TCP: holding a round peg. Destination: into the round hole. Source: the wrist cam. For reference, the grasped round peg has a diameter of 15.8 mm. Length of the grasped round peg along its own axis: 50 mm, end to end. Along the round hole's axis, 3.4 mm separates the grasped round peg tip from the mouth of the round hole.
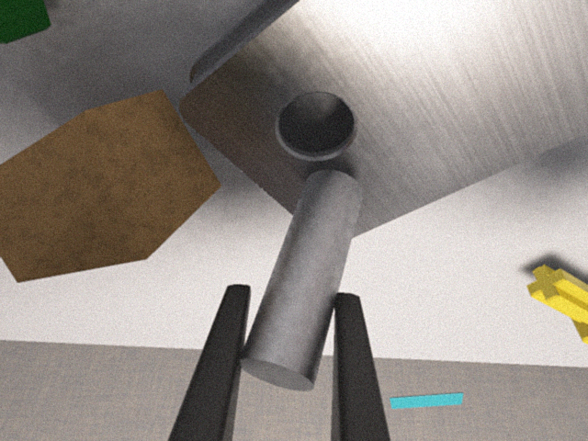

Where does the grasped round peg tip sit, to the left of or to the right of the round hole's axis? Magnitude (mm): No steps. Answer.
3.4 mm right
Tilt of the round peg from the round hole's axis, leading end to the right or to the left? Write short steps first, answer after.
Leading end at x=333, y=190
50 mm back along its center line: x=275, y=374
If it were straight, that would be at x=348, y=376
The difference has a component of 73.5 px to the left
At about 5.18 px/mm, that's 73.5 / 5.18 = 14.2 mm
Its back end leans asin(14.2 / 50) = 16° that way, so its leading end points to the right
Final answer: right
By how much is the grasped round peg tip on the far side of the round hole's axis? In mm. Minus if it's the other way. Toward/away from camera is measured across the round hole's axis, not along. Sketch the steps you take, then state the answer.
Leading end at x=333, y=190, round hole at x=316, y=128
Gap along the axis ≈ 3.4 mm
Pushed straight in, it lands at x=333, y=182
Its miss has a component of 54.4 px further from the camera
Scale that way ≈ 3.03 px/mm
Offset = 54.4 / 3.03 = 18.0 mm
Final answer: 18.0
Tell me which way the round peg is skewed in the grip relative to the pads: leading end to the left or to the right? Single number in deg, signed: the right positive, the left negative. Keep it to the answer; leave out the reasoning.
13
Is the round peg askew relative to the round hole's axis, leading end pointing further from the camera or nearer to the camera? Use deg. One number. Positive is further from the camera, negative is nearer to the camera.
-4
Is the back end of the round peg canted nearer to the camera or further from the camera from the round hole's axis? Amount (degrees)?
4 degrees further
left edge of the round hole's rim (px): x=278, y=132
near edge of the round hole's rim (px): x=313, y=94
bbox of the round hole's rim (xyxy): [278, 94, 354, 158]
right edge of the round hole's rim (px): x=354, y=125
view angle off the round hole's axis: 35 degrees
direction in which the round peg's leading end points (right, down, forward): [0.29, -0.77, 0.57]
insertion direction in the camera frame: [0.01, -0.74, 0.67]
